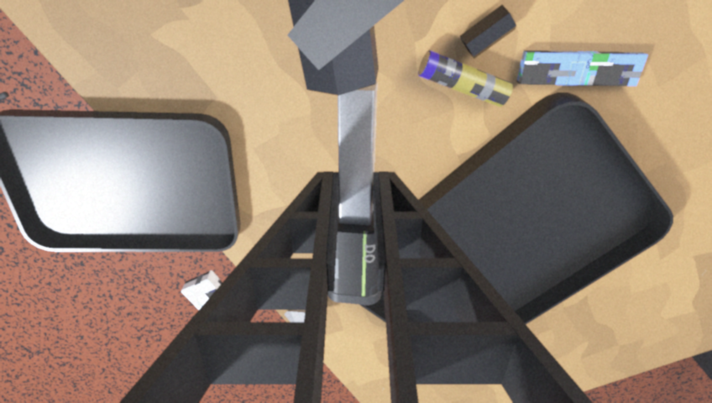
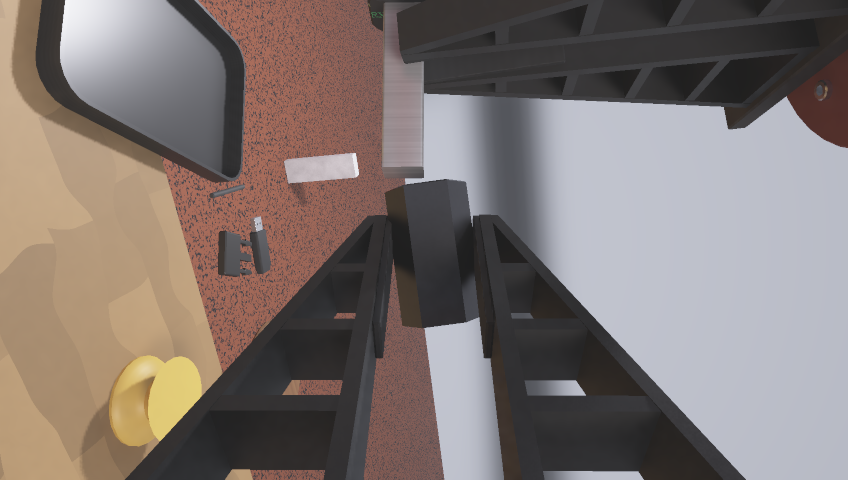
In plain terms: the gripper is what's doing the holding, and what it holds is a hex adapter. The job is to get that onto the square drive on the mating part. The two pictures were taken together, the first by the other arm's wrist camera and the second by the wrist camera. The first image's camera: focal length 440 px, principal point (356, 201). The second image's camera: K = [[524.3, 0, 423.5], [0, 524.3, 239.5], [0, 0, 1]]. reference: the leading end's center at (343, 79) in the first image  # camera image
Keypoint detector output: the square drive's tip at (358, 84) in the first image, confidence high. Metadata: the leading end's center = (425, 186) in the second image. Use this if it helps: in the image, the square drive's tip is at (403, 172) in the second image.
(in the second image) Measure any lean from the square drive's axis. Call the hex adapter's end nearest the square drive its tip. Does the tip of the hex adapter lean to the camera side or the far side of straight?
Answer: It leans to the camera side, by 7°.
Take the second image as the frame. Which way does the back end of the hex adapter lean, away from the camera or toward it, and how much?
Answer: Away from the camera, 7 degrees.
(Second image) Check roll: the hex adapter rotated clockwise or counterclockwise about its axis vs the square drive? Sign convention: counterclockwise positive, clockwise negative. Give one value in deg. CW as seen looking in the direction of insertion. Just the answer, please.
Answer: 0
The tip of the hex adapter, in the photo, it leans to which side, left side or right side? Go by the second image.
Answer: left
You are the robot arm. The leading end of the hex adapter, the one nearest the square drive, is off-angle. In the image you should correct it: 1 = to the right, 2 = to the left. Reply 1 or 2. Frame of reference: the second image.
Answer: 1
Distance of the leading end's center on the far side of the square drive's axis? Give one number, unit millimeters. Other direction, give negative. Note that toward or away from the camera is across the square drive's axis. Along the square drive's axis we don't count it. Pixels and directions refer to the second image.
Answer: 2.8
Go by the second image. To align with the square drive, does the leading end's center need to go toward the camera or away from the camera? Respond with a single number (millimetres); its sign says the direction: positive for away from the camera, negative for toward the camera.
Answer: -2.8
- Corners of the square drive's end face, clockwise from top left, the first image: (342, 79), (377, 80), (374, 90), (337, 89)
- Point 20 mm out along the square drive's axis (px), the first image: (359, 0)
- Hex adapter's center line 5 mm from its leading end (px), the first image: (340, 59)
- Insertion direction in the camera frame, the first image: [-0.01, 0.87, 0.50]
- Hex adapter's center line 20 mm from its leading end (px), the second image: (436, 270)
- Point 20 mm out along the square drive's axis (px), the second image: (402, 258)
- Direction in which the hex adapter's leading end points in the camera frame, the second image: [-0.13, -0.99, 0.03]
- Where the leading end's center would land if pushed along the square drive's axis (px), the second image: (425, 176)
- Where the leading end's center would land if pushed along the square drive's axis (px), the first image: (343, 89)
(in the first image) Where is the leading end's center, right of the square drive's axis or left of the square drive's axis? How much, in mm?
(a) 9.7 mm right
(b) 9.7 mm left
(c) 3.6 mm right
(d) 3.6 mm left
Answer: d
